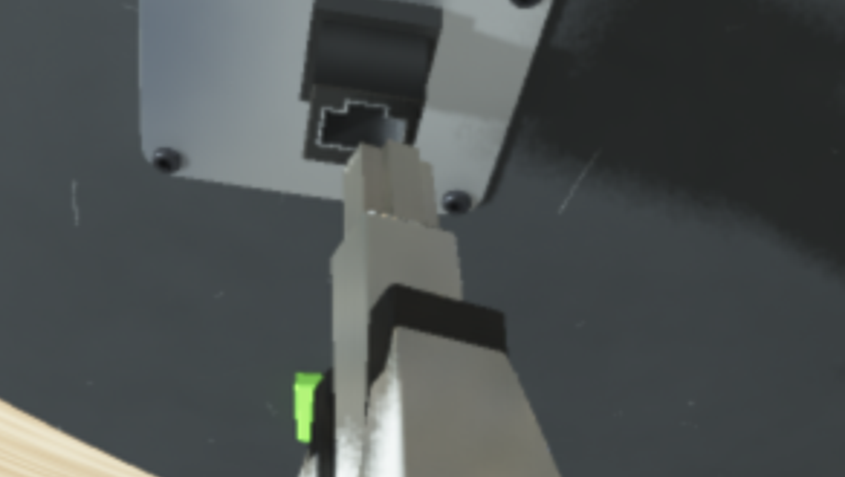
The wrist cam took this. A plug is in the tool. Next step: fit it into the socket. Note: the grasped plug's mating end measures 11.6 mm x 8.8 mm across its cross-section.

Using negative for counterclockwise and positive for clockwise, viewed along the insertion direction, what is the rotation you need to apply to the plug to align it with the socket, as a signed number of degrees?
-16°
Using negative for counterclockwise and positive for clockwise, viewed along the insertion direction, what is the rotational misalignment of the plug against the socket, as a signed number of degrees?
+16°
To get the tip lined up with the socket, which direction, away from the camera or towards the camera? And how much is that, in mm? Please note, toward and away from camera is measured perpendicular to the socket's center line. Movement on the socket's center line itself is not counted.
Towards, 0.4 mm
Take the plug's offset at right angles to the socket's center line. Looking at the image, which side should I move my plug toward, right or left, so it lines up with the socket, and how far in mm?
Left, 4.3 mm
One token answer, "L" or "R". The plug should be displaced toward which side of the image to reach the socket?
L
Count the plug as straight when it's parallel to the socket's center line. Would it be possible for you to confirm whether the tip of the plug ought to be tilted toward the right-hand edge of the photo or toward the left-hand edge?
It ought to be tilted toward the right-hand edge.
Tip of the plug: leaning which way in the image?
Left
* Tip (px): [387, 166]
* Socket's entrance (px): [361, 132]
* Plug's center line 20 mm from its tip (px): [394, 274]
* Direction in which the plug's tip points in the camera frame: [-0.09, -0.70, 0.71]
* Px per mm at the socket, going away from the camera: 4.6
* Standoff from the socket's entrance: 6.4 mm
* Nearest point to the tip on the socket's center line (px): [359, 162]
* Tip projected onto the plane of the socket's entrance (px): [389, 136]
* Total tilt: 5°
